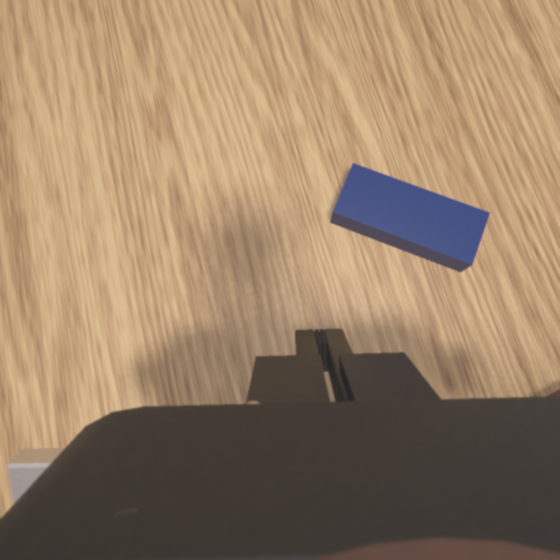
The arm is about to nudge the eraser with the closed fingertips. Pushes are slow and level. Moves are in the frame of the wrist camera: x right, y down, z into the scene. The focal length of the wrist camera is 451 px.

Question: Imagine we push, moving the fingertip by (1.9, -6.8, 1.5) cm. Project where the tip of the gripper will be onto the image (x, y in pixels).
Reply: (364, 166)

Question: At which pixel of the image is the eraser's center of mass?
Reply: (406, 217)

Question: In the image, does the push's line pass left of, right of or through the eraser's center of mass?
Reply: Left of it

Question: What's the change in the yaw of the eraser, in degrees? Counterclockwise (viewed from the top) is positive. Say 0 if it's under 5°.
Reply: -49

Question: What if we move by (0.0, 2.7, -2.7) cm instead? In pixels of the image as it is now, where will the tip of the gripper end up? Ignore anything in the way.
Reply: (326, 442)

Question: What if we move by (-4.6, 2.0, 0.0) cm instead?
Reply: (191, 397)
